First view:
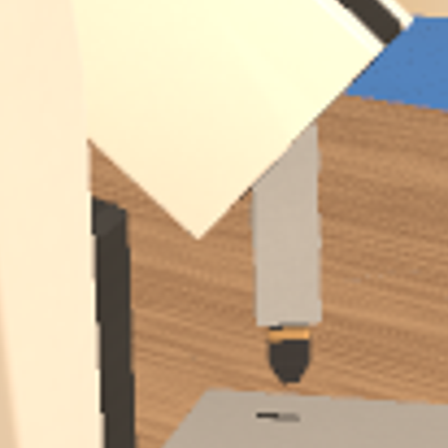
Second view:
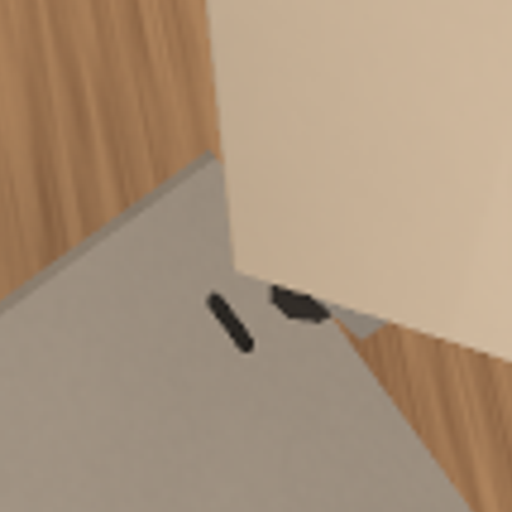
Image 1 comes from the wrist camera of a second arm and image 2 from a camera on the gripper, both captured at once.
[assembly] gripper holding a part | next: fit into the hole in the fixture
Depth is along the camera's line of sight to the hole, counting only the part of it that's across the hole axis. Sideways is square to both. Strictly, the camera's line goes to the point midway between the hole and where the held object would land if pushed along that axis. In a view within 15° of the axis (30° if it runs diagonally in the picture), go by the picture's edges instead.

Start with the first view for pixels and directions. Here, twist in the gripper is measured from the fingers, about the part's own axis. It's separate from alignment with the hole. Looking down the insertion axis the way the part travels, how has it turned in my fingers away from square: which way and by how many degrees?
Counterclockwise, 15 degrees
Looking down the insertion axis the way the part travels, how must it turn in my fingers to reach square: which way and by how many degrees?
Clockwise, 15 degrees
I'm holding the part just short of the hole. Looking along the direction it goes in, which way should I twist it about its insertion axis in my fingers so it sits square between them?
Clockwise
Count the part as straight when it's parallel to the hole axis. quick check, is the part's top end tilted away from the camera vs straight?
no
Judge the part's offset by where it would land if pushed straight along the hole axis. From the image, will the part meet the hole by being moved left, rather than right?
Yes
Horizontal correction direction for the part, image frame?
left
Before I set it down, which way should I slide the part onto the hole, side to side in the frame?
Left
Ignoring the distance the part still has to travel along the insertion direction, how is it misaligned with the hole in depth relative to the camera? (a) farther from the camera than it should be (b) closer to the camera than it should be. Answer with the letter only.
a
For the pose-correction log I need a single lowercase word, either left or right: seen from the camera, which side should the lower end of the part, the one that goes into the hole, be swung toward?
left
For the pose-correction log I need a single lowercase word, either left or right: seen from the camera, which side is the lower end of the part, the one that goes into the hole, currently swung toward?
right
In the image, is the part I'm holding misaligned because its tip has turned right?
Yes
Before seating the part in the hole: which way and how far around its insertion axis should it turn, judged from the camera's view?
clockwise 15°
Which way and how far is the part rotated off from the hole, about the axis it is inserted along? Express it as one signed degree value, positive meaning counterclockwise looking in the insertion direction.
+15°
